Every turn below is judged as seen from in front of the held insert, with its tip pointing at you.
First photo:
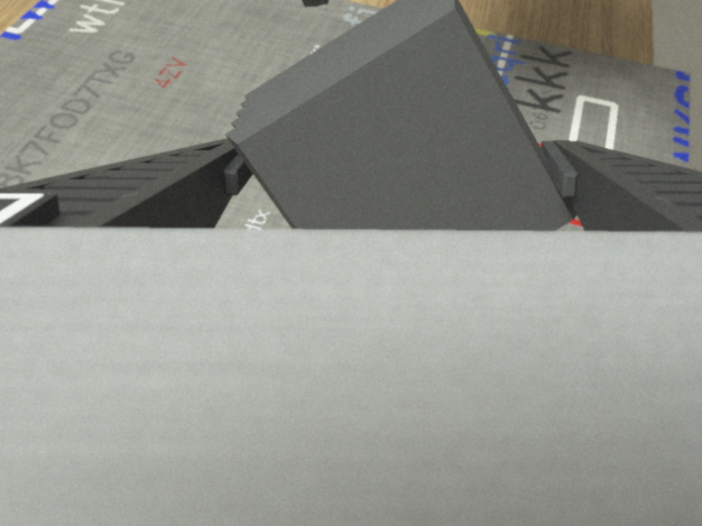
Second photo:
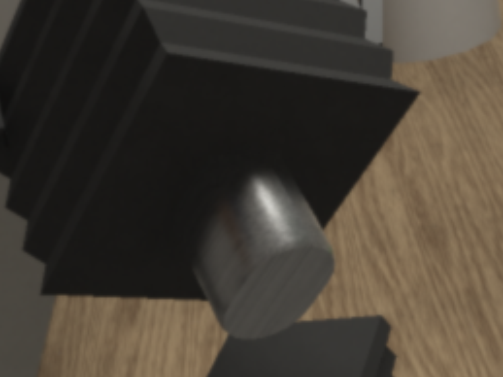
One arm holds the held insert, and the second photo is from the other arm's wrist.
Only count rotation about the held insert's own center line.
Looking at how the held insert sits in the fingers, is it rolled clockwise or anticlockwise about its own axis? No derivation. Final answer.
clockwise
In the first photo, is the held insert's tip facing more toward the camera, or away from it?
away
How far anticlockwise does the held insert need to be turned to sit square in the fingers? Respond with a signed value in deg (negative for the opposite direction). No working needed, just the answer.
31
